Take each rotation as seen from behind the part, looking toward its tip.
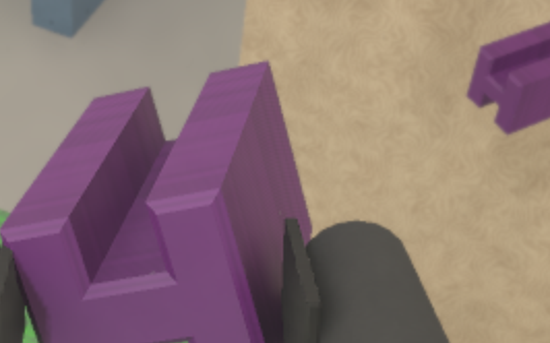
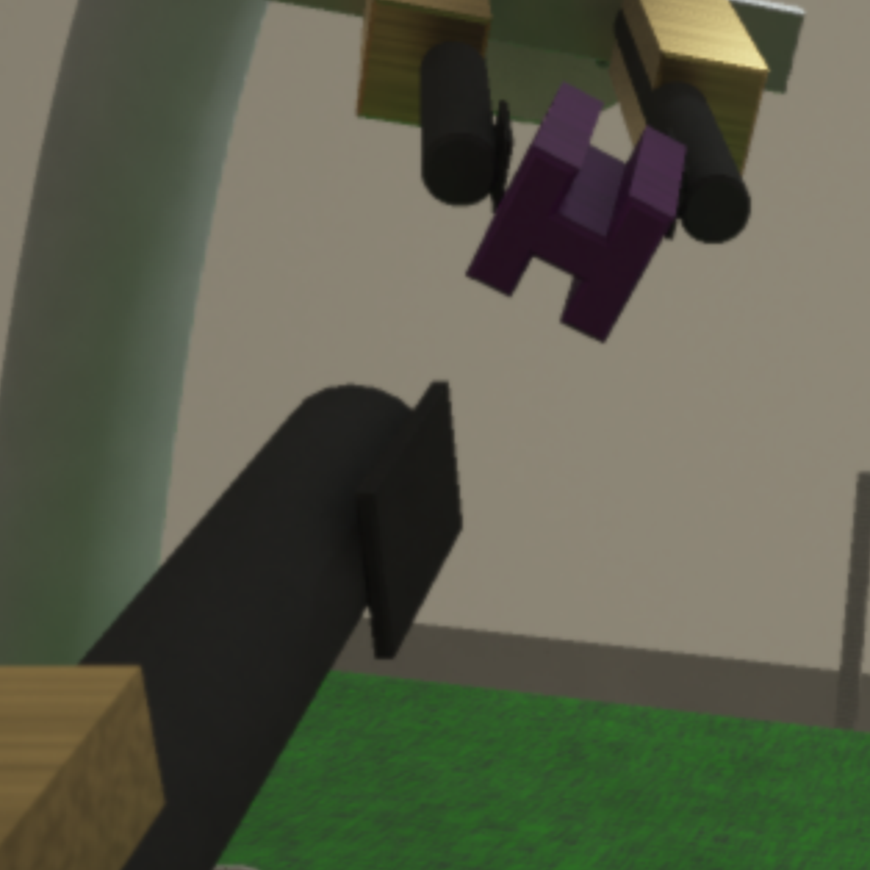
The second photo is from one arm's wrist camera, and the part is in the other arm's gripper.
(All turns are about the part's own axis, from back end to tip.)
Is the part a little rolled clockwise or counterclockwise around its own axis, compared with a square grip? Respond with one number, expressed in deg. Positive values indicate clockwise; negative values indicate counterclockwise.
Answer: -16.2
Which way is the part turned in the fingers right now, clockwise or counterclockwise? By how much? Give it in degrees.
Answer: counterclockwise, 16.2°
